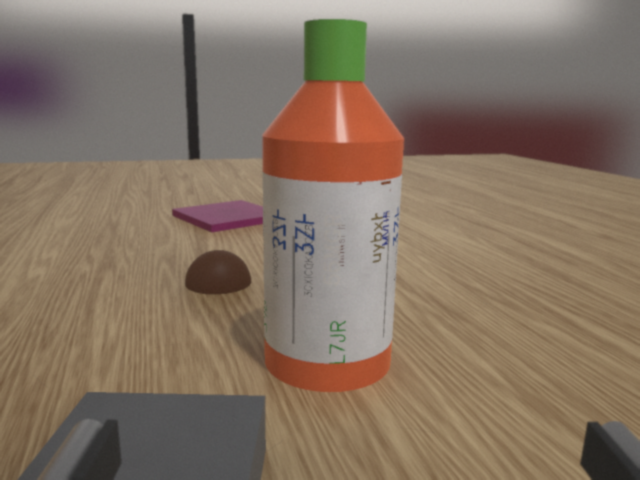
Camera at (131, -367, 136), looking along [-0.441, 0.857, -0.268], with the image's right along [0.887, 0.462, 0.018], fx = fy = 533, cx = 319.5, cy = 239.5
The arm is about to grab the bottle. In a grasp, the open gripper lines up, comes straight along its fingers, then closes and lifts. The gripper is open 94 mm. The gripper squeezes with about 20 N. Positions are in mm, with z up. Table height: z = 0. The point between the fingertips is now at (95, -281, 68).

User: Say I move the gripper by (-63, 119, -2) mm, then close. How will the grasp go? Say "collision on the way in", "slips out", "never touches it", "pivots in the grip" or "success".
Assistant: slips out

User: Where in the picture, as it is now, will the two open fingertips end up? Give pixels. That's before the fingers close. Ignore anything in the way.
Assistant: (227, 253) and (437, 255)

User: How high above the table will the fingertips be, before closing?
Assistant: 66 mm

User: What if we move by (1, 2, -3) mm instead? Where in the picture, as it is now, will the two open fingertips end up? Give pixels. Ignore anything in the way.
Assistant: (135, 449) and (587, 450)

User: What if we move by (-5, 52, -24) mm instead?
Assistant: (249, 407) and (558, 409)
